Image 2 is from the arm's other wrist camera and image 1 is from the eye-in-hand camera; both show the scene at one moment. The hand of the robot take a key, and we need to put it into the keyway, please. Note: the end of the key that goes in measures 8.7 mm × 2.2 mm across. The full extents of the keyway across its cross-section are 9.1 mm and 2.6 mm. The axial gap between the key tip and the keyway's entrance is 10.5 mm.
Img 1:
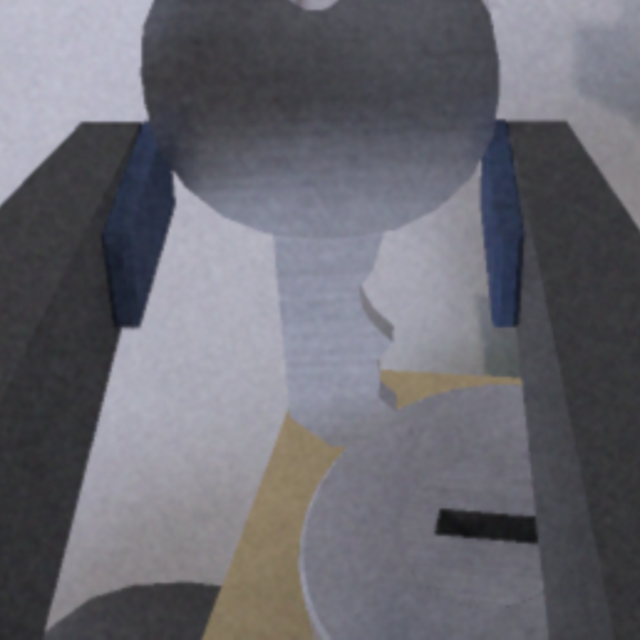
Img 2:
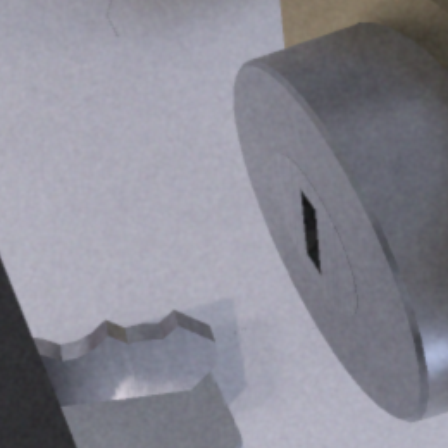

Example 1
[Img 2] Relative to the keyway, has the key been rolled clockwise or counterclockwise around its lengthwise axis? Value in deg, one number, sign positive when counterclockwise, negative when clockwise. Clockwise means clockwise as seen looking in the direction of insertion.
12

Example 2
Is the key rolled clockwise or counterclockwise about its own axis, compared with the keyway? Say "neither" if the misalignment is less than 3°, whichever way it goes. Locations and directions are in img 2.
counterclockwise

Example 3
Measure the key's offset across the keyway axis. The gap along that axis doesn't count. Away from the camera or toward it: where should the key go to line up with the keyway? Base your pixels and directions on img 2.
Toward it

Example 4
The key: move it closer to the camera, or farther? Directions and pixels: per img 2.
Closer

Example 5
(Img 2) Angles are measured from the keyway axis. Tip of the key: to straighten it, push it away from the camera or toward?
Away

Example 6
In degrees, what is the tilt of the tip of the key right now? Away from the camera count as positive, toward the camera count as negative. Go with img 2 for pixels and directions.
-3°

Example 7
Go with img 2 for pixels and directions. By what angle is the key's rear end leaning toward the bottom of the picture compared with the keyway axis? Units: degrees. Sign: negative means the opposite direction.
-9

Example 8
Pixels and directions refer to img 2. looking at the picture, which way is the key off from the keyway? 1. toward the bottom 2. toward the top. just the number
1
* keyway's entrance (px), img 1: [491, 526]
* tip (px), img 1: [349, 436]
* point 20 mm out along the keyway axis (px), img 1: [469, 345]
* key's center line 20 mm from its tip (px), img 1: [332, 215]
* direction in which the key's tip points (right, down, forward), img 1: [0.04, 0.93, 0.36]
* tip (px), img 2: [214, 343]
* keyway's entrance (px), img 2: [311, 232]
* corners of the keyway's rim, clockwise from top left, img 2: [300, 187], [316, 209], [321, 275], [307, 253]
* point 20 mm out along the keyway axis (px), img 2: [92, 301]
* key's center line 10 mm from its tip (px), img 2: [108, 358]
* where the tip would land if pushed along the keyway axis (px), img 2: [323, 310]
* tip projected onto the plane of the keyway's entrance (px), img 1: [366, 525]

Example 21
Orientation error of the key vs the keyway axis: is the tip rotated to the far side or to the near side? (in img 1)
near side
